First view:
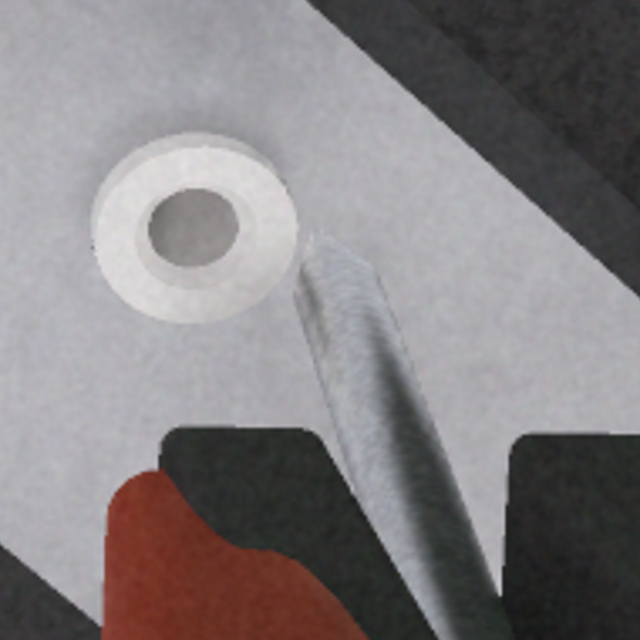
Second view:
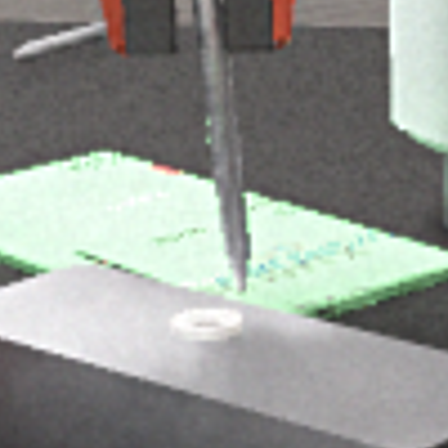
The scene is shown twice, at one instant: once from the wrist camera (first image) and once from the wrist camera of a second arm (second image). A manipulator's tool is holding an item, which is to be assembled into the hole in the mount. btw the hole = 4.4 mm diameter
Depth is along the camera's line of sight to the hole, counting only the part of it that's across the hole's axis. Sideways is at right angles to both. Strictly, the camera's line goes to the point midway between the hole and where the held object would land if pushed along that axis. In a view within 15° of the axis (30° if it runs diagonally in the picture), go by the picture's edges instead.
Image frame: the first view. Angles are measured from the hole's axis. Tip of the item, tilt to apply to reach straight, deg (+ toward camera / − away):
5°
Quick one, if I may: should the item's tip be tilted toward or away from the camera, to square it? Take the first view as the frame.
Toward
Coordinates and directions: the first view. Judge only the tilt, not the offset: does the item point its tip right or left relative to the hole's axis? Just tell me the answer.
right
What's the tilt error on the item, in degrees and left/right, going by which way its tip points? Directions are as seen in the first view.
2° right
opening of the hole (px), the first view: (196, 236)
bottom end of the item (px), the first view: (317, 234)
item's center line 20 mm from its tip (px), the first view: (391, 447)
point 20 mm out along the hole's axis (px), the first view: (280, 473)
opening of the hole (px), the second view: (207, 319)
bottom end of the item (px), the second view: (242, 294)
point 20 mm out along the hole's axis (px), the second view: (197, 174)
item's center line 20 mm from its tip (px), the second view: (224, 146)
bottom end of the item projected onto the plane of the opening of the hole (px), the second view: (243, 314)
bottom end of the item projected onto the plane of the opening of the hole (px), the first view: (305, 205)
